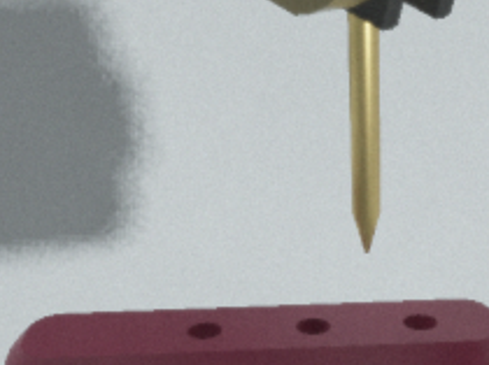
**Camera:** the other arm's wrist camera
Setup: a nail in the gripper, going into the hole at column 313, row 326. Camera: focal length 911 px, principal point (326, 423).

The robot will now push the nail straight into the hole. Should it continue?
No. Swing the nail's tail end 2 degrees to the right and 2 degrees toward the viewer, pivoting on its tip. Move the nail 5 mm to the left and 2 mm toward the viewer. Then guide it straight in.
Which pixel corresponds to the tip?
(366, 253)
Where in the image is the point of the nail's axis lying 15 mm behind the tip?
(364, 80)
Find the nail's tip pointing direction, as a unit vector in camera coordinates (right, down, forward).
[0.04, 0.85, 0.53]
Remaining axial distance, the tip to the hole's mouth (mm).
7 mm
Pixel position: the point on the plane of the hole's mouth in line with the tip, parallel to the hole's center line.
(365, 318)
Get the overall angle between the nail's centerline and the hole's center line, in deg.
3 degrees
